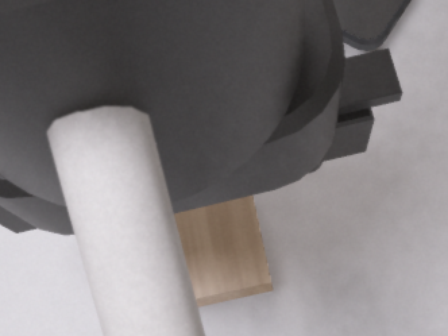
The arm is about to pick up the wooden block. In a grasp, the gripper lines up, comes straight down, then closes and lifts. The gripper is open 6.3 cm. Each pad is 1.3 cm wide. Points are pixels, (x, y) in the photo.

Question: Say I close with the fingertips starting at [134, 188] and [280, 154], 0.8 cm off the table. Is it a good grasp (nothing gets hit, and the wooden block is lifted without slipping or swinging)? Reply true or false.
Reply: false
